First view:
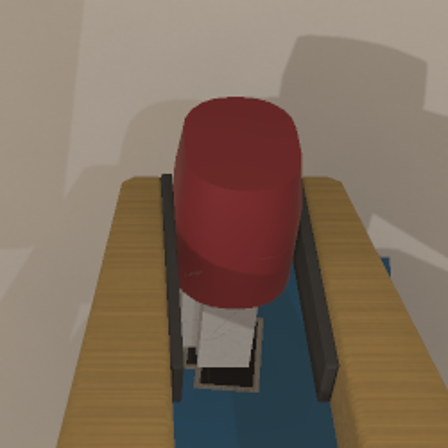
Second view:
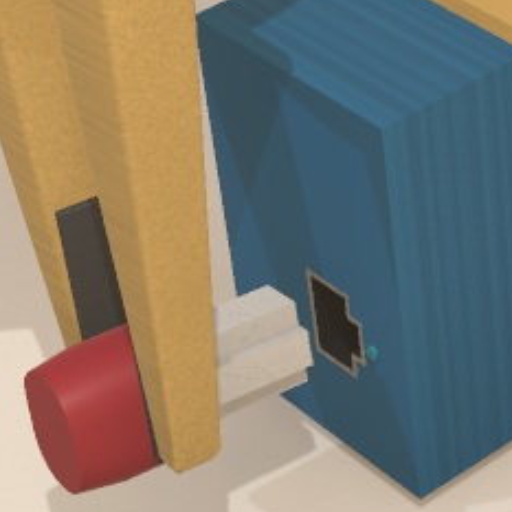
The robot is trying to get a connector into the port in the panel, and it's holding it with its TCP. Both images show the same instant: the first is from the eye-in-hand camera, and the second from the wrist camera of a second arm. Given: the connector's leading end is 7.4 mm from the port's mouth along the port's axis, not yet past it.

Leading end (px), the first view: [219, 333]
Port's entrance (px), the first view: [229, 351]
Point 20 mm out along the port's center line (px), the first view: [227, 247]
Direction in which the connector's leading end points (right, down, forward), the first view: [0.00, 0.72, 0.70]
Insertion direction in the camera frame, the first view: [0.08, 0.76, 0.64]
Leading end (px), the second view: [289, 332]
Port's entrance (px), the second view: [332, 323]
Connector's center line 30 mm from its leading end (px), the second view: [79, 421]
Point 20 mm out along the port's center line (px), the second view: [208, 394]
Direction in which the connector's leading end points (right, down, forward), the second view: [0.79, -0.33, 0.52]
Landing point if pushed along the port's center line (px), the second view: [334, 306]
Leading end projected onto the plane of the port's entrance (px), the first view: [220, 369]
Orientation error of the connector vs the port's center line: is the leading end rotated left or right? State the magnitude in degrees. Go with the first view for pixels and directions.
Left, 5.1°
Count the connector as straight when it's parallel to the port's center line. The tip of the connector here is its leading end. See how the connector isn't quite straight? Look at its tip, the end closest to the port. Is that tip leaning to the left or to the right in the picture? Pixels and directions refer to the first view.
Left
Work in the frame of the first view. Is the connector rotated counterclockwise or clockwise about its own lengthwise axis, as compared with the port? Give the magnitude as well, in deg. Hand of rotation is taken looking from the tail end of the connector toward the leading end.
Counterclockwise, 9.2°
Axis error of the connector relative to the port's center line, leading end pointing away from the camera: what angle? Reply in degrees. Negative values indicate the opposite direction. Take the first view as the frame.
3.8
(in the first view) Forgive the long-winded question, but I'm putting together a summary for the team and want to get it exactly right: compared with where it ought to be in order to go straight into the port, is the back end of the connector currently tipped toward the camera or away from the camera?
Toward
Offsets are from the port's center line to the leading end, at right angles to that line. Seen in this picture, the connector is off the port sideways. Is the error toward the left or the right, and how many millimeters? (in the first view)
Toward the left, 1 mm
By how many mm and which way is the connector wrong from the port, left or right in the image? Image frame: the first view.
1 mm left
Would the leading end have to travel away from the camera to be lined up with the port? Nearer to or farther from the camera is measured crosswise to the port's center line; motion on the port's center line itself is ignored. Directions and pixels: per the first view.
Yes
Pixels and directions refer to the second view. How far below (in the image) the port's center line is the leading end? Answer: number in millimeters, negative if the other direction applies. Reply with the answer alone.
-2
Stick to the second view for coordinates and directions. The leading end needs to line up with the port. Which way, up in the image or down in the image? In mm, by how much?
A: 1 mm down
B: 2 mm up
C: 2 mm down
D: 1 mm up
C
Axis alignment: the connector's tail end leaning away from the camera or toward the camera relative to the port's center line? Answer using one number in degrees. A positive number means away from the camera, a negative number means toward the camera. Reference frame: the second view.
1.8
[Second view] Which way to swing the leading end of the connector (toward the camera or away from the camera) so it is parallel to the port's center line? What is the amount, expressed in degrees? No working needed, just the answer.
Away, 1.8°
